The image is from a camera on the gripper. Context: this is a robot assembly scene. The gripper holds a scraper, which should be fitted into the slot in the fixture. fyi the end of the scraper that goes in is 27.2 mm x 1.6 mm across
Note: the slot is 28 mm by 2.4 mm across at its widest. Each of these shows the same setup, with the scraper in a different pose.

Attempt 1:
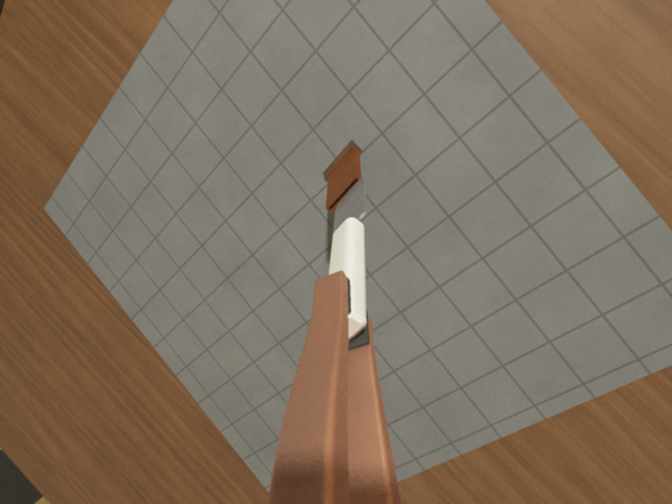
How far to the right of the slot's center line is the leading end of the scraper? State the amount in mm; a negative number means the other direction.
4.6
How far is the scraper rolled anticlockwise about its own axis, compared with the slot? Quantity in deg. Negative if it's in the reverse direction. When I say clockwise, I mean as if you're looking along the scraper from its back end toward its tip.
2
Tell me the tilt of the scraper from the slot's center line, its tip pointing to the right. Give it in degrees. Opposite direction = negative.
1
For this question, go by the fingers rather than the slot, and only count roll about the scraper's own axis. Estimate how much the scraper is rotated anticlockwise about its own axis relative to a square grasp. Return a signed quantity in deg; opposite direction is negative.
27
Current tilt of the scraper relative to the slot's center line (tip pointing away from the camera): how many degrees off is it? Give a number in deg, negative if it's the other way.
1
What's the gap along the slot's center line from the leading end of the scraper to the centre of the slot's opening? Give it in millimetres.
3.5 mm

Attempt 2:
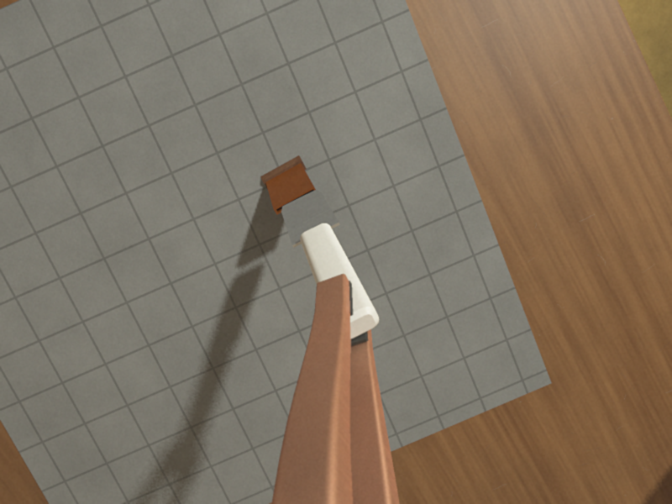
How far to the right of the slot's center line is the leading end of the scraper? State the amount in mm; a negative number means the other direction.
3.1
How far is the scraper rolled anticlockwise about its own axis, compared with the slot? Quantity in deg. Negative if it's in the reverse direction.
-3
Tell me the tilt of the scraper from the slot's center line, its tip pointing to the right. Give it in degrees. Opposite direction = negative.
0
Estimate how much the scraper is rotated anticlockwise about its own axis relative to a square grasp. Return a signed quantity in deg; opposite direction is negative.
-2
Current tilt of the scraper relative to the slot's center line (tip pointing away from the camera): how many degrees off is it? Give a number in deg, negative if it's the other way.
0
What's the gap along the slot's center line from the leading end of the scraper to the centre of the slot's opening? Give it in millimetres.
10.2 mm

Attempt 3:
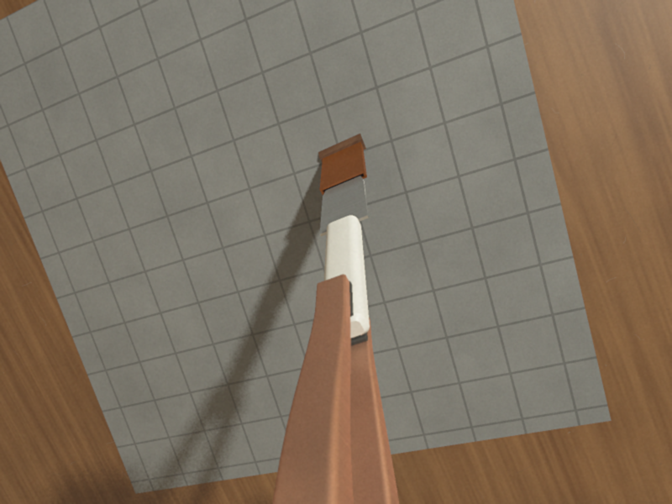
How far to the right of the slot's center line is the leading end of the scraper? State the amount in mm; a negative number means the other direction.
0.0
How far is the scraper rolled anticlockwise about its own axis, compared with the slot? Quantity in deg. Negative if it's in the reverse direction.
0
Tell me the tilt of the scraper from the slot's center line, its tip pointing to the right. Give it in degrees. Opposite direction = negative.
0
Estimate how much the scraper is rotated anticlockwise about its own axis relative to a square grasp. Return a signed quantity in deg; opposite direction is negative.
0
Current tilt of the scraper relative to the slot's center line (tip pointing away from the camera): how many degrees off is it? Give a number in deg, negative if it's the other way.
0
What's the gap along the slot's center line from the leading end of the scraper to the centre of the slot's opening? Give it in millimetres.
0.2 mm

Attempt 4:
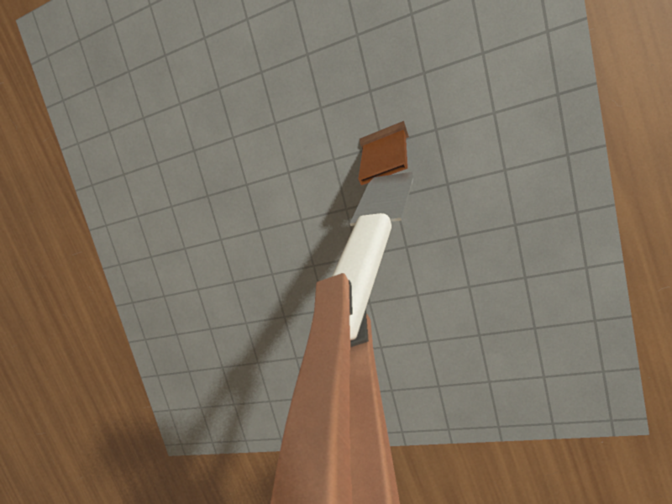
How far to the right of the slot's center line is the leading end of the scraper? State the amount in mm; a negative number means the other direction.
6.3
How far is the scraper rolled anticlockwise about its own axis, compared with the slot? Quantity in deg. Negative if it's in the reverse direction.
-8
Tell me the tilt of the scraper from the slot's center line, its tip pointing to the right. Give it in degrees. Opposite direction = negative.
10
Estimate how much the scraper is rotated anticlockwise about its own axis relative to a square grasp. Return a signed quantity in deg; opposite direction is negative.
-8
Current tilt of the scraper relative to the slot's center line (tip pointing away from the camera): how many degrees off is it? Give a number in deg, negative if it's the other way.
-1
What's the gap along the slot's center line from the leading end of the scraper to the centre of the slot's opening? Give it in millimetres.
2.1 mm

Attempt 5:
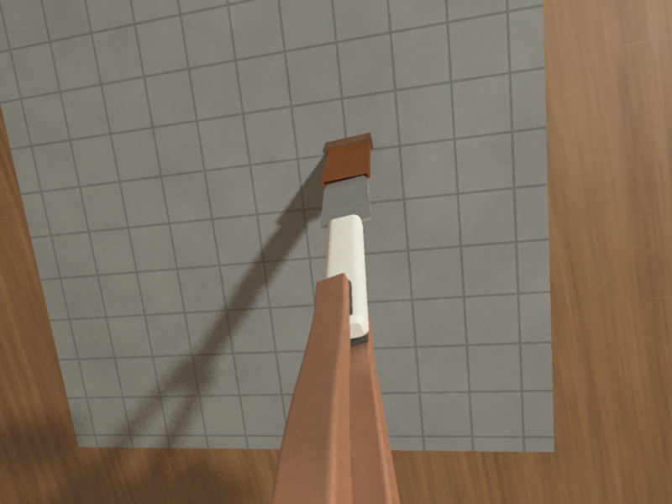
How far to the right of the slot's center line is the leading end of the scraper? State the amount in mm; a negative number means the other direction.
0.2
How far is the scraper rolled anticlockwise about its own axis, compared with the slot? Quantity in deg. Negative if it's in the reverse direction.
2
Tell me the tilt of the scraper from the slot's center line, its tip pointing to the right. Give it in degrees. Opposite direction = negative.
-3
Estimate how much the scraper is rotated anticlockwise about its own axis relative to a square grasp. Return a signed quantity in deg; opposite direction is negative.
-9
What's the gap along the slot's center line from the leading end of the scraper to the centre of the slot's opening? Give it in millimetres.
1.7 mm

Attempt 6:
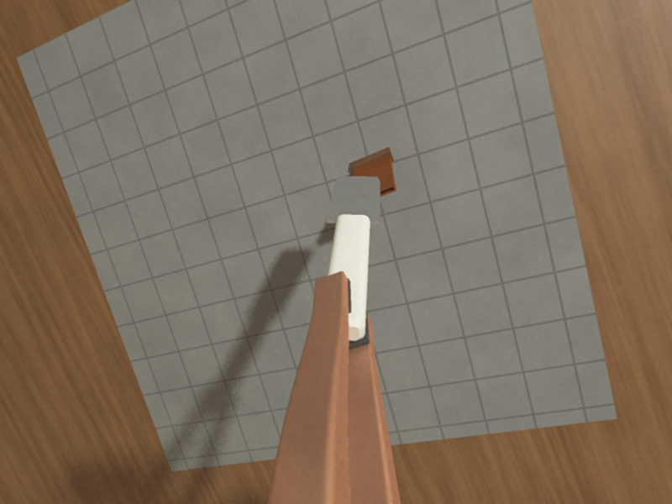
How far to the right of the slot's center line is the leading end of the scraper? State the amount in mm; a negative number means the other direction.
-10.0
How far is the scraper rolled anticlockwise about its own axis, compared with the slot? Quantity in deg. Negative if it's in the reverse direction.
-23
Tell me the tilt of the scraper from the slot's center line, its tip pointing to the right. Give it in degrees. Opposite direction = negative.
3
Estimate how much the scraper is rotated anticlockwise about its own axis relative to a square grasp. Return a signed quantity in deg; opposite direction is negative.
-23
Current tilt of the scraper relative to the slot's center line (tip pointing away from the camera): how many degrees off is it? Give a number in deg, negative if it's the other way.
-1
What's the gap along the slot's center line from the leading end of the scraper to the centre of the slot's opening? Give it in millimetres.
19.3 mm

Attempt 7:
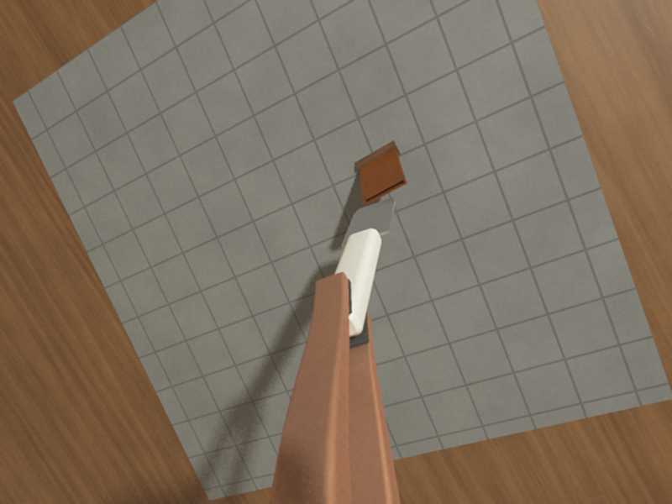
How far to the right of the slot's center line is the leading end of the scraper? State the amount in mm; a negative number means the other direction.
-7.0
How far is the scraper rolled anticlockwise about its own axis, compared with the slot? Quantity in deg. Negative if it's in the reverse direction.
-7
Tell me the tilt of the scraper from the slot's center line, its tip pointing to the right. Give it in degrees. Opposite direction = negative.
9
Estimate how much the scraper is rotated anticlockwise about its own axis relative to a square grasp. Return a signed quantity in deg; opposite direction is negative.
1
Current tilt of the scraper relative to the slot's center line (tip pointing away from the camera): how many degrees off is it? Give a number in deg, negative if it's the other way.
8
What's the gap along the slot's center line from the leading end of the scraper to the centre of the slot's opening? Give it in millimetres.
11.1 mm
